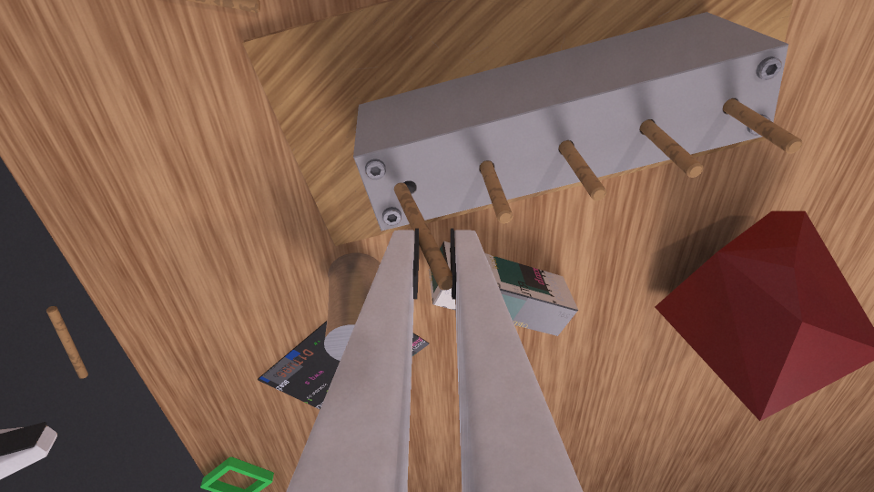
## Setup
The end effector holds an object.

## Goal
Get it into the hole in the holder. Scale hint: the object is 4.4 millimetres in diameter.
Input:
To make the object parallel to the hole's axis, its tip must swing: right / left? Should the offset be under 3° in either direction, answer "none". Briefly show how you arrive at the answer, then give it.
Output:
Tip at (400,187)
50 mm back along its center line: (447,283)
If it were straight, that would be at (406,293)
The difference has a component of 41.1 px right
At about 4.19 px/mm, that's 41.1 / 4.19 = 9.8 mm
Its rear end leans asin(9.8 / 50) = 11° that way, so its tip points left
So: right

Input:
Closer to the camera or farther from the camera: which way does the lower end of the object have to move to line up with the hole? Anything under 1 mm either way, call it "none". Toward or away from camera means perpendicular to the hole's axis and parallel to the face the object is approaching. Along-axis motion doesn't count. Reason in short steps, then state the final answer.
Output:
Tip at (400,187), hole at (409,187)
Gap along the axis ≈ 2.2 mm
Pushed straight in, it lands at (399,184)
Its miss has a component of 3.9 px closer to the camera
Scale that way ≈ 2.68 px/mm
Offset = 3.9 / 2.68 = 1.5 mm
So: farther

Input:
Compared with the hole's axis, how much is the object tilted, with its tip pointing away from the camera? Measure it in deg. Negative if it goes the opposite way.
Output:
2

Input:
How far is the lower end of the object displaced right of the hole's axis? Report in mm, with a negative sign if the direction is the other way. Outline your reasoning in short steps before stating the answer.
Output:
Tip at (400,187), hole at (409,187)
Gap along the axis ≈ 2.2 mm
Pushed straight in, it lands at (399,184)
Its miss has a component of 8.8 px left
Scale that way ≈ 3.07 px/mm
Offset = 8.8 / 3.07 = 2.9 mm
So: -2.9
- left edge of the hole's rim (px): (401,188)
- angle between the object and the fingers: 17°
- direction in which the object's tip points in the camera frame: [-0.28, -0.54, 0.80]
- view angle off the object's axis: 30°
